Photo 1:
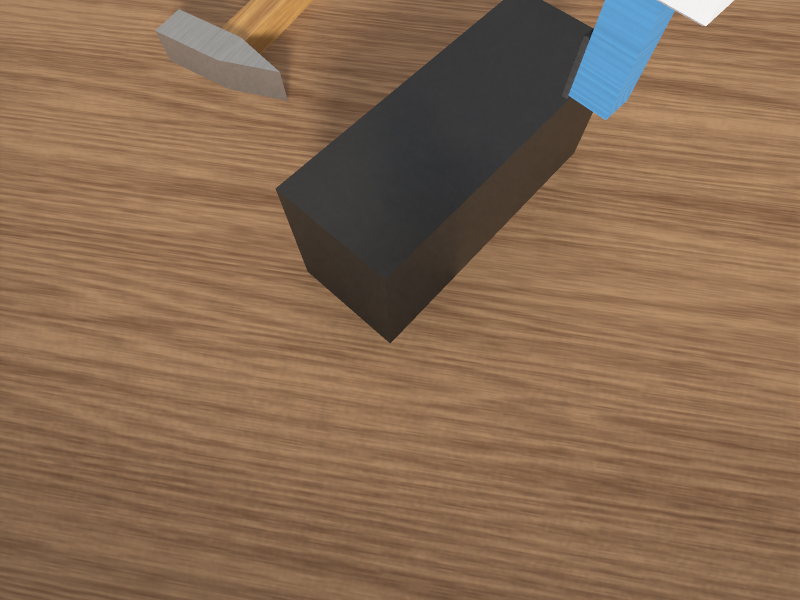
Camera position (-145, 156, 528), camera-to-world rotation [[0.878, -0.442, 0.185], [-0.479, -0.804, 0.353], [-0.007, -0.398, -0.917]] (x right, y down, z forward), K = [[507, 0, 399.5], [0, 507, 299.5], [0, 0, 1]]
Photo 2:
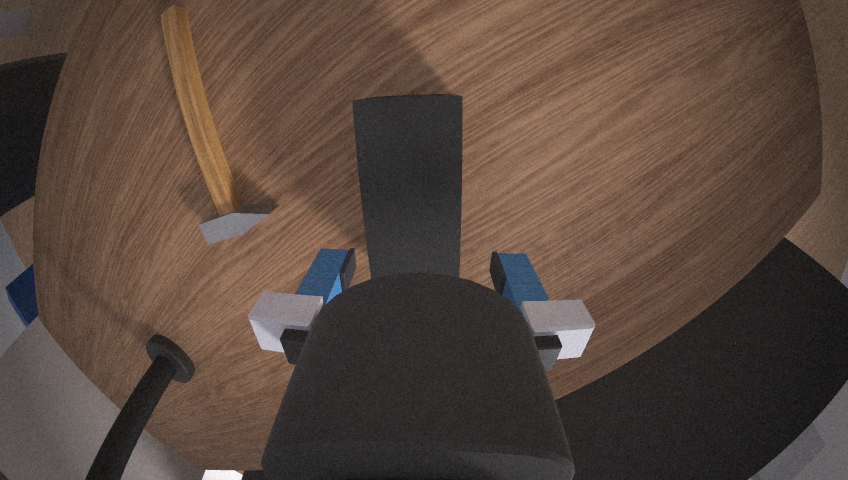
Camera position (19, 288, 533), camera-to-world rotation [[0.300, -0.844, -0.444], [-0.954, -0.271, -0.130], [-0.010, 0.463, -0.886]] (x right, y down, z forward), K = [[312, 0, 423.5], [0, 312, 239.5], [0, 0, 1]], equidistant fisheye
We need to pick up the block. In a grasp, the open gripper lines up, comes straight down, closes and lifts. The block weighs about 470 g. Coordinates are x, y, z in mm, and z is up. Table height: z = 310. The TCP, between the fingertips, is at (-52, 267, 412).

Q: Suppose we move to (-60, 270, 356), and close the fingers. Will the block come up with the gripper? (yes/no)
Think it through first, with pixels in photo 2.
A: Open fingertips: (366, 221) and (465, 223)
Their height above the table: 46 mm
Way in: clear.
The fingers overlap it by 20 mm from their tips.
Width at the pads: 54 mm
Once gripped, the pads press on it head-on.
Weight: about 470 g
Center of mass: (414, 208), 4 mm horizontally from the middle of where it's gripped
The pads can hold that.
Answer: yes

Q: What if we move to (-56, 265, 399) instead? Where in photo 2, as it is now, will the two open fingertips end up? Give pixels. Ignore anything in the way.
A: (363, 252) and (486, 255)

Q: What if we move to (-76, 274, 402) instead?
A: (339, 281) and (457, 284)

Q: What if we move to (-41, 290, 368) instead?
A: (337, 192) and (445, 194)

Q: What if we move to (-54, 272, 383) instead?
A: (358, 230) and (472, 233)
